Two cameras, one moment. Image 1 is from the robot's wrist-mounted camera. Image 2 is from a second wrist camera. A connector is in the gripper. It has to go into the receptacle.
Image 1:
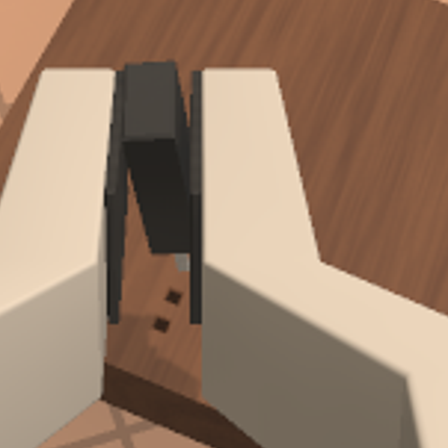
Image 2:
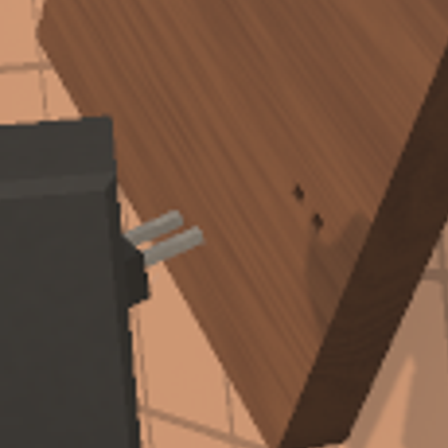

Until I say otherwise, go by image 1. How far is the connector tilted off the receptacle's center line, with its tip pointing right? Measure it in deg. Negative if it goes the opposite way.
14
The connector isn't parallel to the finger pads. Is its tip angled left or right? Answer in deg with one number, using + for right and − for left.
6
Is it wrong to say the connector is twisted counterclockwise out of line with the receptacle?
No
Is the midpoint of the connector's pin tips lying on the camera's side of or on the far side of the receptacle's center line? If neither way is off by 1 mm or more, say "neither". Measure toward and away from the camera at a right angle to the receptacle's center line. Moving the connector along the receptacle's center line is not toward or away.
neither
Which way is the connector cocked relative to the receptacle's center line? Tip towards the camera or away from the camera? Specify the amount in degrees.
5 degrees away
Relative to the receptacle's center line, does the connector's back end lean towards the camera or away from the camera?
Towards
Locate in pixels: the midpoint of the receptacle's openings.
(167, 310)
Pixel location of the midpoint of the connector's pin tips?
(183, 250)
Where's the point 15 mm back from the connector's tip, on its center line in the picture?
(164, 167)
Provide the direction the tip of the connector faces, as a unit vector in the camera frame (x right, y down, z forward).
[0.11, 0.66, 0.75]
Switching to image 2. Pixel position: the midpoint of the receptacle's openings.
(306, 208)
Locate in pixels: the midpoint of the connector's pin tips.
(189, 226)
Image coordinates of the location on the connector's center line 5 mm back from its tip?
(138, 248)
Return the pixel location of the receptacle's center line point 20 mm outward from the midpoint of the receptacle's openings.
(99, 241)
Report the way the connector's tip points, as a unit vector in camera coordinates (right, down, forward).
[0.88, -0.35, 0.31]
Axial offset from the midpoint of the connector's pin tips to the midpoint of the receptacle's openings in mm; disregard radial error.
11.5 mm
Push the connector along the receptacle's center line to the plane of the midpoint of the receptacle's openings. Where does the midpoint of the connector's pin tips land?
(306, 207)
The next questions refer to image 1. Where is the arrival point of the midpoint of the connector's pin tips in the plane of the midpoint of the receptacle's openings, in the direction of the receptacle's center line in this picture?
(167, 309)
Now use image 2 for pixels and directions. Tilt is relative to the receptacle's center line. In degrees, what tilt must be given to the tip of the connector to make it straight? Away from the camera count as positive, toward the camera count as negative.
+6°
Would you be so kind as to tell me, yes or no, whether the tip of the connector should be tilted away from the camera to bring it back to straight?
Yes
